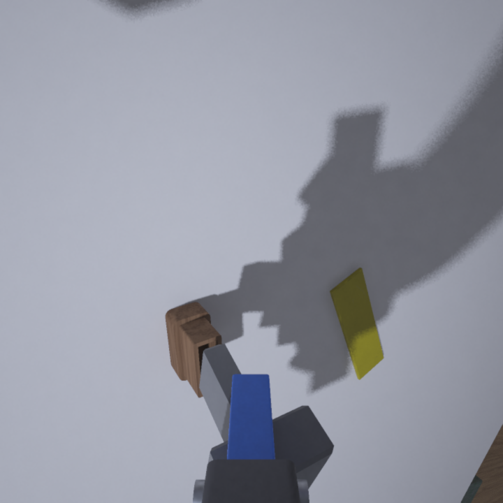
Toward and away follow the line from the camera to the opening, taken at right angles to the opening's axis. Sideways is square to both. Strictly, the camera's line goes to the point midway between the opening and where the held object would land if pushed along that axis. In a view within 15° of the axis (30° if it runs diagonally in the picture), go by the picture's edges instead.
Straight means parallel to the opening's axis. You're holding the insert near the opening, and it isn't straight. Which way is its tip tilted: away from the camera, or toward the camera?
toward
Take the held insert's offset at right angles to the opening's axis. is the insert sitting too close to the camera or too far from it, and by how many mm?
too close to the camera, 10.9 mm
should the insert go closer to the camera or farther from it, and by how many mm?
farther from the camera, 10.9 mm
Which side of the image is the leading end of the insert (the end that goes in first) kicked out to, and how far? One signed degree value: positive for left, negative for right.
-9.5°
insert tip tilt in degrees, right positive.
9.5
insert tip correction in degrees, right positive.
-9.5
